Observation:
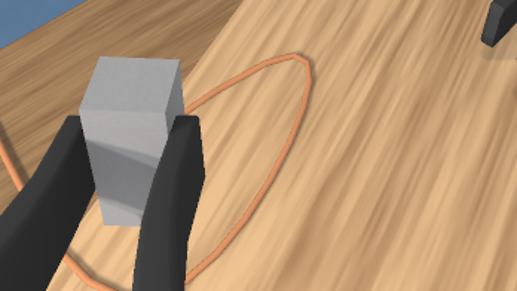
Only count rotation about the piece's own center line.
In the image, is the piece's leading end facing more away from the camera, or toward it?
away

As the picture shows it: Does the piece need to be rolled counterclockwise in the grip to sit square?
yes
